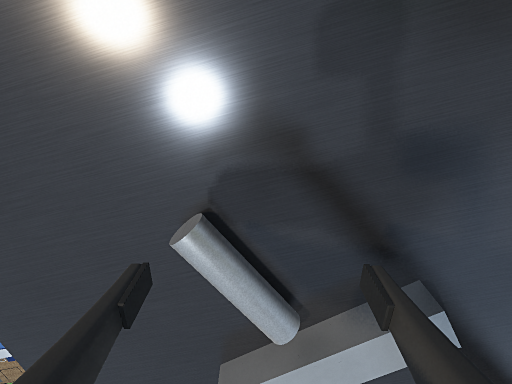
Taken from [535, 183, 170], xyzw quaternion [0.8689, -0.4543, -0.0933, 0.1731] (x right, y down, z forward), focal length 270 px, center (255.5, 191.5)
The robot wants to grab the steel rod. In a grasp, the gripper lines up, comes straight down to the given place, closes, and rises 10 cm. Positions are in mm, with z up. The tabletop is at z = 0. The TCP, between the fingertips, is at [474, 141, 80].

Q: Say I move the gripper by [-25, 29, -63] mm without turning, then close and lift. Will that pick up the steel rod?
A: No

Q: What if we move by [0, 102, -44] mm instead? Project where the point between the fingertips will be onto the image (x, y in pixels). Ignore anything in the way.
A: [79, 113]

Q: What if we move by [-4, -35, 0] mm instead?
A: [314, 316]

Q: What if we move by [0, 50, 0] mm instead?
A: [143, 210]

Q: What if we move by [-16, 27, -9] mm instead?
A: [183, 257]

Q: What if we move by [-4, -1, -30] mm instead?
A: [254, 241]

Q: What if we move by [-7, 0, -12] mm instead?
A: [247, 267]

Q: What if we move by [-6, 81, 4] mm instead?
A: [49, 182]

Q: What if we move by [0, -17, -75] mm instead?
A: [276, 212]
